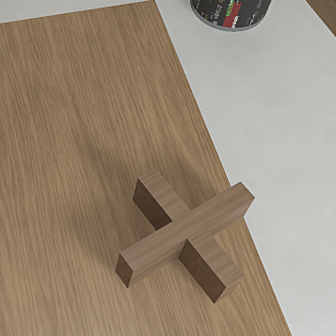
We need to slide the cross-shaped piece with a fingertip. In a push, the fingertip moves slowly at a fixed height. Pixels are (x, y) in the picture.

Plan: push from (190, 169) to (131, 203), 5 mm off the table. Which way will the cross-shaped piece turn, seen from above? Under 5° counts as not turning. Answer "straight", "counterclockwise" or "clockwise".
counterclockwise

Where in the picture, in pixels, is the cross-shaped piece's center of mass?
(184, 234)

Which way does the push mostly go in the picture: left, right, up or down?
left
